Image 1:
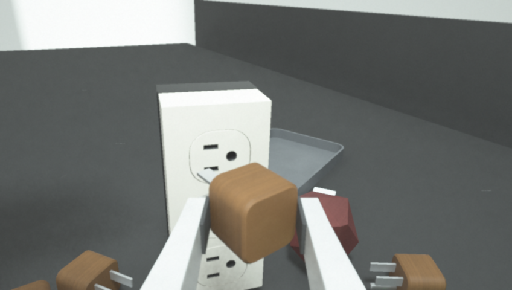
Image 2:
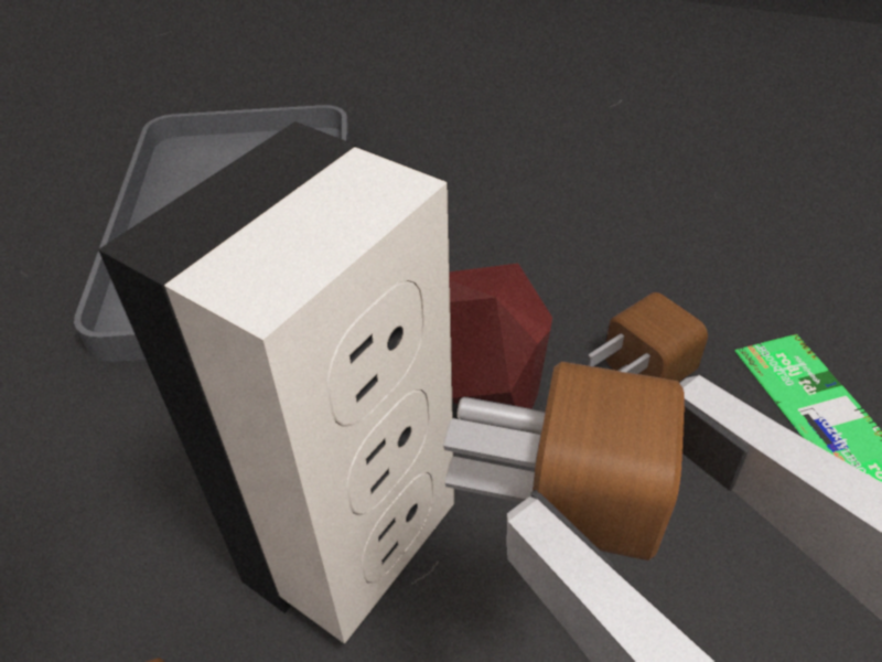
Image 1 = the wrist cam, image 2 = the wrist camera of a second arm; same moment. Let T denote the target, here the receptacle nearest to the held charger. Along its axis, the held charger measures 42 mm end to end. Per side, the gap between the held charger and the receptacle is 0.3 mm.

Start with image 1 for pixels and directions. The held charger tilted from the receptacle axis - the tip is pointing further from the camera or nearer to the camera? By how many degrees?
8 deg nearer
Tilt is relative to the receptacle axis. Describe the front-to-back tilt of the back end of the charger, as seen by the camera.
Leaning away from the camera
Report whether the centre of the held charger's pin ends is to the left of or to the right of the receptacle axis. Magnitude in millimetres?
8.0 mm left
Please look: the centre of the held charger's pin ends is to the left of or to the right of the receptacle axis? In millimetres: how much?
8.0 mm left
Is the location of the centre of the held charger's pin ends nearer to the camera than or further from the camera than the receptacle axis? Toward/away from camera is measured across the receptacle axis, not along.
nearer
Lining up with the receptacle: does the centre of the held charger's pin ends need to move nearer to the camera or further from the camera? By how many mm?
4.2 mm further
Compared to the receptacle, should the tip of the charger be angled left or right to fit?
Right.
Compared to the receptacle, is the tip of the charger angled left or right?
Left.
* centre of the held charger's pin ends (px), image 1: (213, 180)
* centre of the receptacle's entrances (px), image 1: (220, 157)
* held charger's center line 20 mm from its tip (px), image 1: (238, 199)
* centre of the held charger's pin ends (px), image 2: (452, 431)
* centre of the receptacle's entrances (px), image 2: (379, 354)
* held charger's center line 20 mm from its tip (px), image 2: (554, 450)
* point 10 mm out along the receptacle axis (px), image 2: (416, 373)
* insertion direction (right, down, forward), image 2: [-0.82, -0.39, 0.42]
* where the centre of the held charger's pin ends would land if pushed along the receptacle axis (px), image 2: (352, 377)
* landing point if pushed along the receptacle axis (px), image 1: (203, 157)
